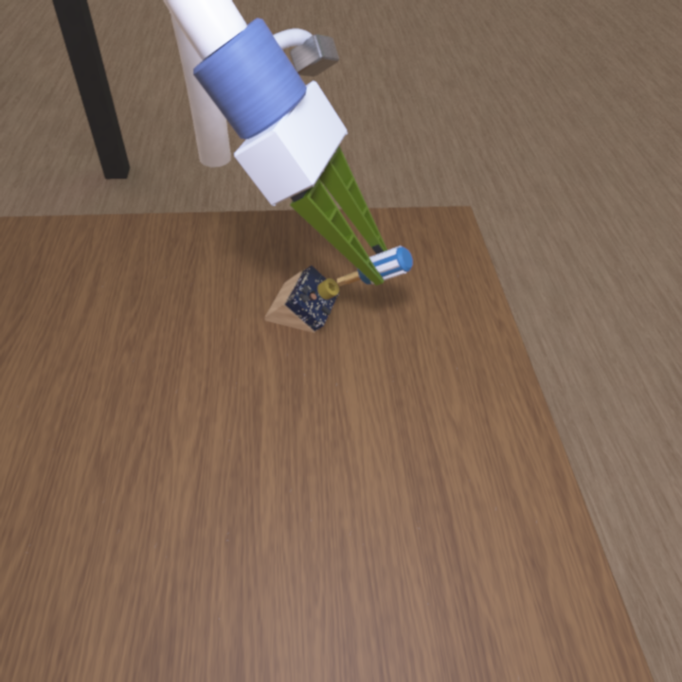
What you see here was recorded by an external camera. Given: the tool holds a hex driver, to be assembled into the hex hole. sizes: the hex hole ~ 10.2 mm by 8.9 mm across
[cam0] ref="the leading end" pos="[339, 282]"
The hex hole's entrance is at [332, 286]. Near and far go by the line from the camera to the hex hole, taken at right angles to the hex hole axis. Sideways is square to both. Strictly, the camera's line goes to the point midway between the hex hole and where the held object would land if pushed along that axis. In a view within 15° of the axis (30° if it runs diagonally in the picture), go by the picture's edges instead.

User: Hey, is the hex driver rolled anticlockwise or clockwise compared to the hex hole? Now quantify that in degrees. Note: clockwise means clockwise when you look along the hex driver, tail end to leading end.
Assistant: Unclear from this view: somewhere between 36° clockwise and 5° anticlockwise. I'd look again from closer, or from another side.
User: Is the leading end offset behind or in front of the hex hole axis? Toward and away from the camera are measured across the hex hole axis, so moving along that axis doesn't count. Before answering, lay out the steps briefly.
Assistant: Leading end at [339, 282], hex hole at [332, 286]
Gap along the axis ≈ 14.1 mm
Pushed straight in, it lands at [330, 287]
Its miss has a component of 1.8 px toward the viewer
Scale that way ≈ 0.61 px/mm
Offset = 1.8 / 0.61 = 3.0 mm
Answer: In front
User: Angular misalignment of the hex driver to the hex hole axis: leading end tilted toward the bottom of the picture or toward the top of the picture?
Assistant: Up
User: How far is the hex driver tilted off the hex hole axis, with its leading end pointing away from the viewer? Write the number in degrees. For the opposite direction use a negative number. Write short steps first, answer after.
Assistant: Leading end at [339, 282]
50 mm back along its center line: [378, 268]
If it were straight, that would be at [372, 261]
The difference has a component of 2.3 px away from the viewer
At about 0.59 px/mm, that's 2.3 / 0.59 = 3.9 mm
Its tail end leans asin(3.9 / 50) = 4° that way, so its leading end points toward the viewer
Answer: -4
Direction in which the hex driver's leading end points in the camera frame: [-0.78, 0.22, 0.59]
